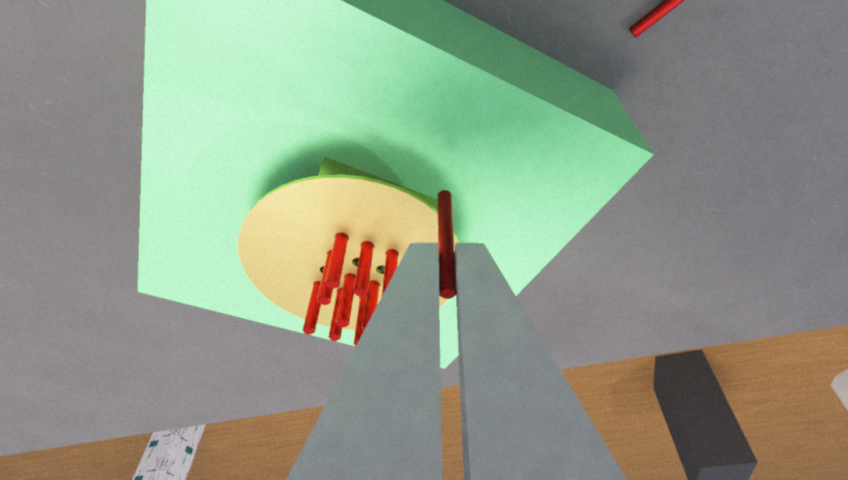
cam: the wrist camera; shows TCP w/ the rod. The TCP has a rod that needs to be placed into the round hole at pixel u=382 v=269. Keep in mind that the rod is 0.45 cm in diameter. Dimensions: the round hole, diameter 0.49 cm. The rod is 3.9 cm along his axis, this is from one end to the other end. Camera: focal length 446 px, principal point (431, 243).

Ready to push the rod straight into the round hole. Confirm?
Not yet. Shift the rod 19.5 mm to the left and 37.2 mm away from the viewer. Then guide it straight in.
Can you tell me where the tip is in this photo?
(444, 194)
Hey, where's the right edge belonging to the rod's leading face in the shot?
(451, 195)
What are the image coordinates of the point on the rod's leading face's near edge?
(445, 189)
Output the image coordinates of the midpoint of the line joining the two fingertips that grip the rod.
(446, 251)
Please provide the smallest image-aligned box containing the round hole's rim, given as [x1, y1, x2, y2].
[375, 265, 389, 274]
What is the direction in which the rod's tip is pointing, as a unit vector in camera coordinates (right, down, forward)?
[0.00, -0.70, 0.71]
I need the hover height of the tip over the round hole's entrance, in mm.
1.3 mm
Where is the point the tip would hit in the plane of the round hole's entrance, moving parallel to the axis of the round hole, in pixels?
(444, 192)
